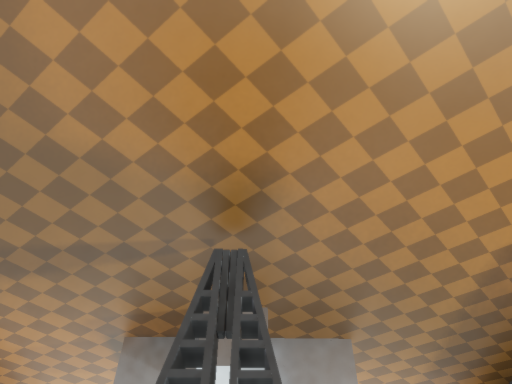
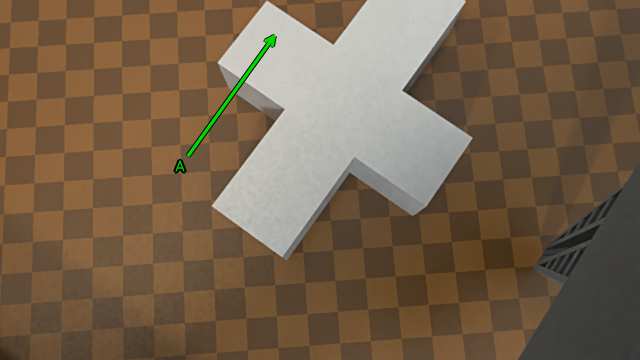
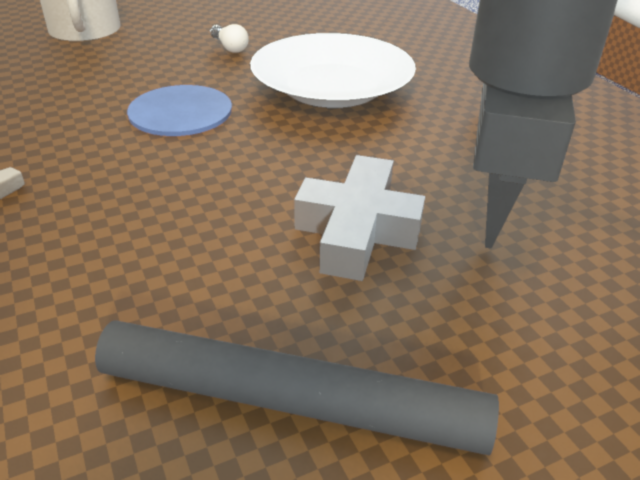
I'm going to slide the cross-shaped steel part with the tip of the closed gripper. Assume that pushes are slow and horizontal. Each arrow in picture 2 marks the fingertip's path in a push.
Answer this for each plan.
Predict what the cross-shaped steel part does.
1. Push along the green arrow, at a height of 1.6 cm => It slides, and turns clockwise by about 25° (seen from above).
